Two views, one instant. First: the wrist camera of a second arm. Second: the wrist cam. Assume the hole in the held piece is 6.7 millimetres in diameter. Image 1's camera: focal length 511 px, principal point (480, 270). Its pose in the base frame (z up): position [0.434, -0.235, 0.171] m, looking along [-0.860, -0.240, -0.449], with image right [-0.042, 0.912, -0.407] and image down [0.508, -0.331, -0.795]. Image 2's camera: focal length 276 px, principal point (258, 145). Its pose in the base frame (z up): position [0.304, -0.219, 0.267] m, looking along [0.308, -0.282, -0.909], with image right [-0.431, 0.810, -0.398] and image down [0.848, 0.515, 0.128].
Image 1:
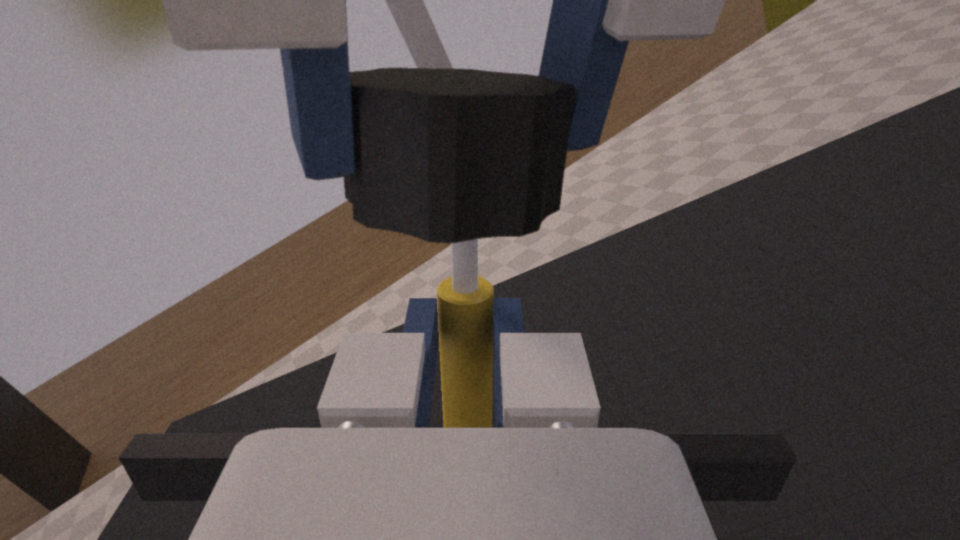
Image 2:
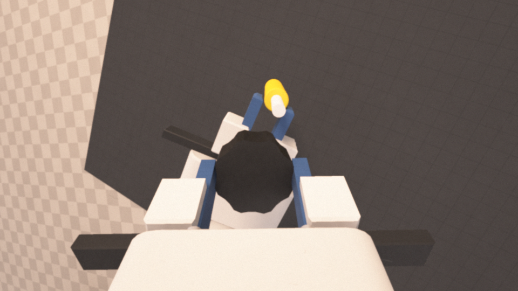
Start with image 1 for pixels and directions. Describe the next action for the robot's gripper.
Swing the held piece's tail end 2.8° left and 2.7° toward the camera, pivoting on its leading end. Shift the held piece 2.1 mm right and 28.8 mm away from the camera. Then slide it straight on.
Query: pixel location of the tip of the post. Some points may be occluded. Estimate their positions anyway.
(462, 159)
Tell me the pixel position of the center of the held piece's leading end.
(452, 202)
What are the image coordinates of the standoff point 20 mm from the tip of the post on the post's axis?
(460, 61)
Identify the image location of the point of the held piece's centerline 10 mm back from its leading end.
(454, 141)
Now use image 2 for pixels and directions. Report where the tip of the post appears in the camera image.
(278, 110)
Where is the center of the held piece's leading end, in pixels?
(253, 163)
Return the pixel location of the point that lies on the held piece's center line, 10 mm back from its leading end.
(254, 170)
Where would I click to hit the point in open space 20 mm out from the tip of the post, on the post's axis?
(281, 119)
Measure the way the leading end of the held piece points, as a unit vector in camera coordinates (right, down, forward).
[-0.04, -0.28, 0.96]
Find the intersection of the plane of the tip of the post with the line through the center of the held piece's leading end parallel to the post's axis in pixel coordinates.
(253, 161)
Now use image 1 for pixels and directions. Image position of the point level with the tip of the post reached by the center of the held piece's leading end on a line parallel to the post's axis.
(453, 210)
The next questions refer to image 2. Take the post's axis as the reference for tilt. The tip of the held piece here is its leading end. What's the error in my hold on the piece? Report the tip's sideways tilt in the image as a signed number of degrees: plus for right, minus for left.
-3.6°
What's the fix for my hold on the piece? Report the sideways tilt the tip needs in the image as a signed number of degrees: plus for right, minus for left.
3.6°
